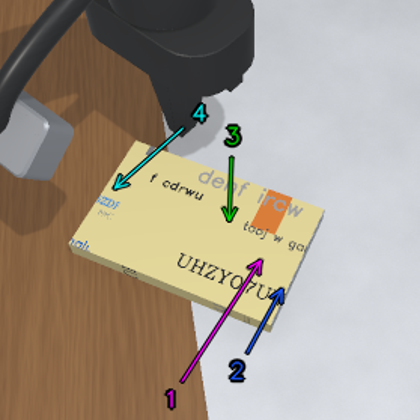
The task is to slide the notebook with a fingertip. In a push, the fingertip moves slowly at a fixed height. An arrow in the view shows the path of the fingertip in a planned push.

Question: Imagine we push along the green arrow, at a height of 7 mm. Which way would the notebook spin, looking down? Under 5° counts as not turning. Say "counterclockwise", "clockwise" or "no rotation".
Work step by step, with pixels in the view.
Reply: The push goes from (231, 157) to (229, 220).
In the view, it goes mostly down.
The center of mass is at (198, 230).
The push's line passes right of the center of mass.
Pushing down, right of the center of mass, turns it clockwise.
Answer: clockwise
